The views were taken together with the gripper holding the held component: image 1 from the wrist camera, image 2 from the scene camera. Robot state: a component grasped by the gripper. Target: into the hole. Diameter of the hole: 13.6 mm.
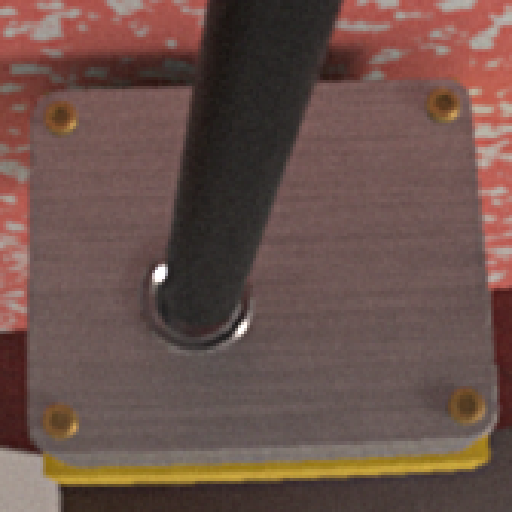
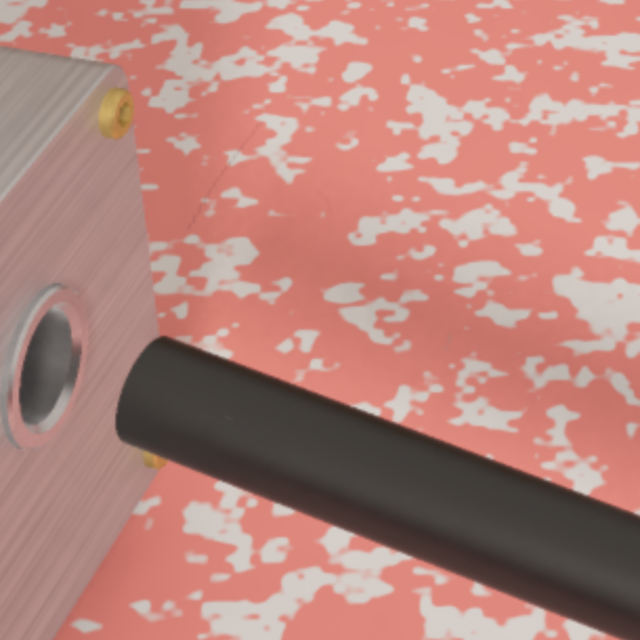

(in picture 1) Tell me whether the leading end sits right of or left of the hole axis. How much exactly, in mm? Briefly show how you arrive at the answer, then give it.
Leading end at [201, 287], hole at [195, 296]
Gap along the axis ≈ 12.8 mm
Pushed straight in, it lands at [206, 303]
Its miss has a component of 10.7 px right
Scale that way ≈ 6.01 px/mm
Offset = 10.7 / 6.01 = 1.8 mm
So: Right, 1.8 mm
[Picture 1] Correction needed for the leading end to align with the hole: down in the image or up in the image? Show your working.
Leading end at [201, 287], hole at [195, 296]
Gap along the axis ≈ 12.8 mm
Pushed straight in, it lands at [206, 303]
Its miss has a component of 7.0 px down in the image
Scale that way ≈ 5.93 px/mm
Offset = 7.0 / 5.93 = 1.2 mm
So: Up
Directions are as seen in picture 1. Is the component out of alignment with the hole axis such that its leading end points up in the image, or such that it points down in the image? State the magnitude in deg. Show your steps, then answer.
Leading end at [201, 287]
50 mm back along its center line: [233, 162]
If it were straight, that would be at [179, 199]
The difference has a component of 39.1 px up in the image
At about 7.95 px/mm, that's 39.1 / 7.95 = 4.9 mm
Its back end leans asin(4.9 / 50) = 6° that way, so its leading end points down in the image
So: Down, 6°
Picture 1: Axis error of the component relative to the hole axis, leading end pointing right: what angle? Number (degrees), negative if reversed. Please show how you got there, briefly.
Leading end at [201, 287]
50 mm back along its center line: [233, 162]
If it were straight, that would be at [179, 199]
The difference has a component of 52.3 px right
At about 8.22 px/mm, that's 52.3 / 8.22 = 6.4 mm
Its back end leans asin(6.4 / 50) = 7° that way, so its leading end points left
So: -7
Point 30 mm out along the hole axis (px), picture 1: [183, 253]
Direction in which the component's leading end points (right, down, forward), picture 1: [-0.17, 0.43, 0.89]
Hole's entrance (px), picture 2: [51, 368]
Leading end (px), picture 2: [146, 389]
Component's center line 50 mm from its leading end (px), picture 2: [551, 546]
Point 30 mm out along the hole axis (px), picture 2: [295, 416]
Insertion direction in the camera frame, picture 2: [-0.96, -0.15, 0.23]
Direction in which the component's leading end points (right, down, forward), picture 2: [-0.91, -0.29, 0.29]
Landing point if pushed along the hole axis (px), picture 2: [43, 369]
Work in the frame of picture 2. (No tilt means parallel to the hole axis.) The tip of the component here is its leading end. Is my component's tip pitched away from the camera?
Yes.
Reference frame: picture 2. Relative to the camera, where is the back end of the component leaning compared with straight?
Toward the camera
